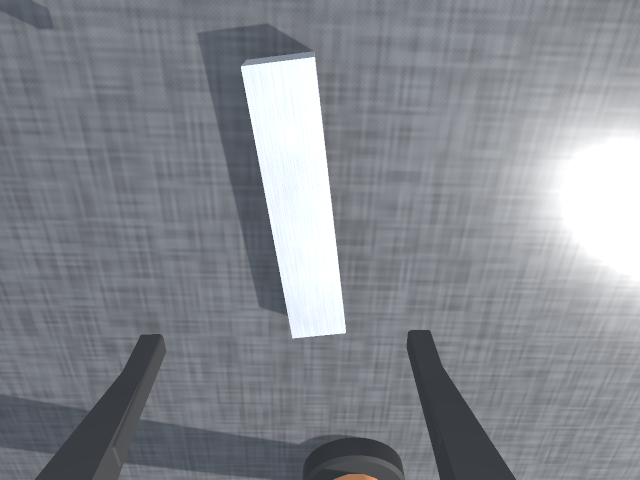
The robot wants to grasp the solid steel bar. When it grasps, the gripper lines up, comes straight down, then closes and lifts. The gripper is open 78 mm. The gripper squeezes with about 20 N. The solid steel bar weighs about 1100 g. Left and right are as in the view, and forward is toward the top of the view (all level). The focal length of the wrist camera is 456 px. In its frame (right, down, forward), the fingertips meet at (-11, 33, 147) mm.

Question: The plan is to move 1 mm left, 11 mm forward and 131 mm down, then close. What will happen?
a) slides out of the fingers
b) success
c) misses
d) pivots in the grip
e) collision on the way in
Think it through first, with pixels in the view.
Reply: Open fingertips: (225, 169) and (364, 167)
Their height above the table: 14 mm
Way in: clear.
The fingers overlap it by 9 mm from their tips.
Width at the pads: 36 mm
Once gripped, the pads press on it about 5° from head-on.
Weight: about 1100 g
Center of mass: (302, 212), 29 mm horizontally from the middle of where it's gripped
That's more twist than the pads can resist.
Answer: d

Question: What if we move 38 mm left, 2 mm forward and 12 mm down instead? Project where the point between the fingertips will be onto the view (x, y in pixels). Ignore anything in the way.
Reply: (177, 314)

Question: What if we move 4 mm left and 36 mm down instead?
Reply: (281, 278)
